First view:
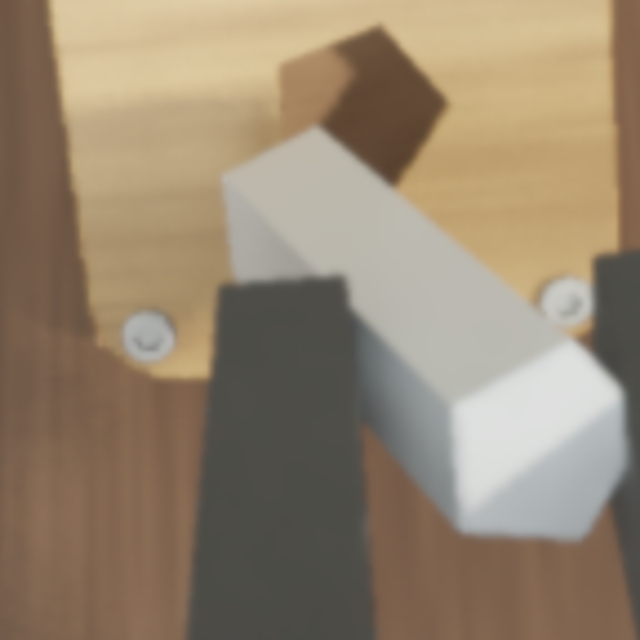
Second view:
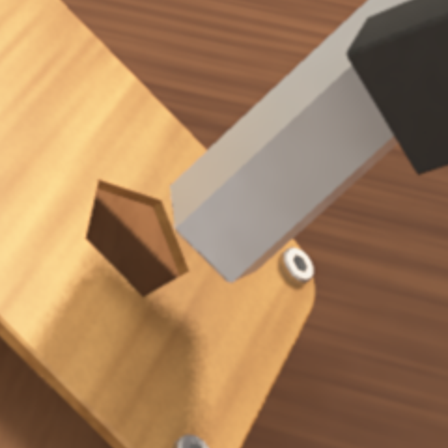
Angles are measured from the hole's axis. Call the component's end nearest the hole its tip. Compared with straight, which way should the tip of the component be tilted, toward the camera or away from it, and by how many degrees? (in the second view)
Away from the camera, 17°
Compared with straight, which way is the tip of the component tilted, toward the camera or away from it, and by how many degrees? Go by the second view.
Toward the camera, 17°
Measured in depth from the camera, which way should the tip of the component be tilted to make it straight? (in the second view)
Away from the camera
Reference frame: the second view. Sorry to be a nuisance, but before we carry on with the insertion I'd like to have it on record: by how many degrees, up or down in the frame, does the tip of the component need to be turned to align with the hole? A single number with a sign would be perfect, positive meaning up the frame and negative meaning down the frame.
+5°
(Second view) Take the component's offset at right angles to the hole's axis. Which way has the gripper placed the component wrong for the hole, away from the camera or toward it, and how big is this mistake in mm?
Toward the camera, 5.3 mm.
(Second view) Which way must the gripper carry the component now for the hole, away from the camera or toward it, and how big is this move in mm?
Away from the camera, 5.3 mm.
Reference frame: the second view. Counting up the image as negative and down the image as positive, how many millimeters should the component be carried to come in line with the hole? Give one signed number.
-5.7 mm
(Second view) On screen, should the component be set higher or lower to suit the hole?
higher
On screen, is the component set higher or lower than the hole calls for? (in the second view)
lower
